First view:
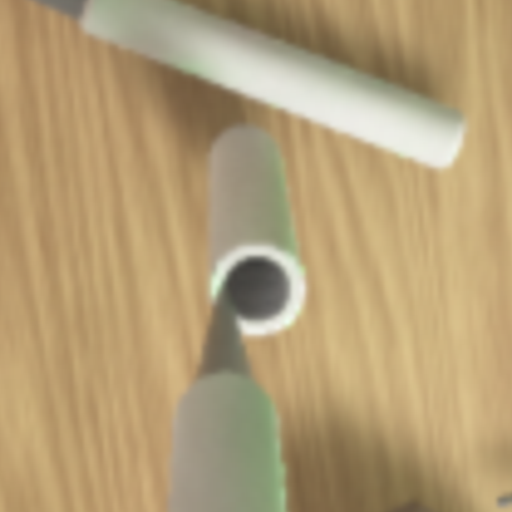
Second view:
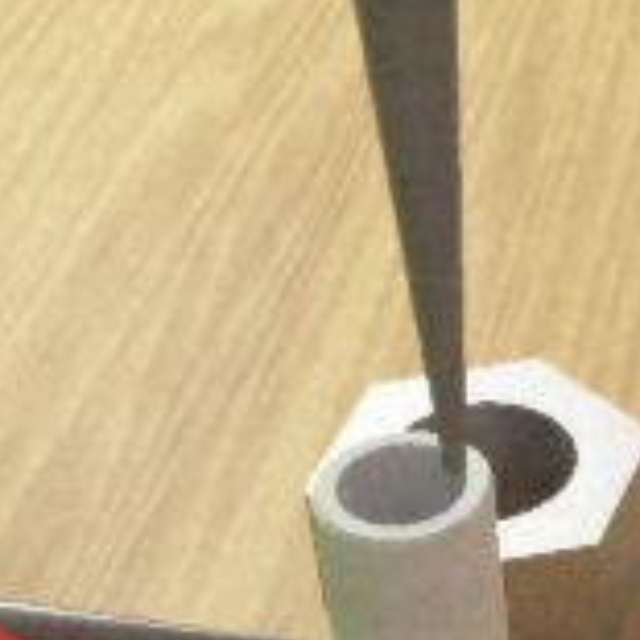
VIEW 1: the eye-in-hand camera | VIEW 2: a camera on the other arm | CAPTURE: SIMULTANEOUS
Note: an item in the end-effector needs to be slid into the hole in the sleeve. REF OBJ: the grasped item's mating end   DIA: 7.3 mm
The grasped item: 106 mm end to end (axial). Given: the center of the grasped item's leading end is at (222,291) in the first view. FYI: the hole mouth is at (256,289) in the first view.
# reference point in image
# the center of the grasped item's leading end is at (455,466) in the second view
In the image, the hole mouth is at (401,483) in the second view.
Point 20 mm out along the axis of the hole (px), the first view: (260,337)
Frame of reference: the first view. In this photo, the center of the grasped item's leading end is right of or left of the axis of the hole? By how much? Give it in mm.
Left, 4.0 mm
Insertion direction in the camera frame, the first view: [0.01, -0.16, 0.99]
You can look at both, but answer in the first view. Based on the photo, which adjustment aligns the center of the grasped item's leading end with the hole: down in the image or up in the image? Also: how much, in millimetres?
Down, 0.4 mm
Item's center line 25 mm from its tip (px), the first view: (223,354)
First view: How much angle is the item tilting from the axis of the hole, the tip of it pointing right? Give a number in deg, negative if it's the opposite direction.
0
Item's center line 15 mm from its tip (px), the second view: (432,255)
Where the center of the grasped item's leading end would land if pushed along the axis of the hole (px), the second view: (458,498)
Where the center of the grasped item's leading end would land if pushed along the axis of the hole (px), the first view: (222,285)
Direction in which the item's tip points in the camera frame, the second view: [0.09, 0.74, 0.66]
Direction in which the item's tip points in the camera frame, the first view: [0.01, -0.16, 0.99]
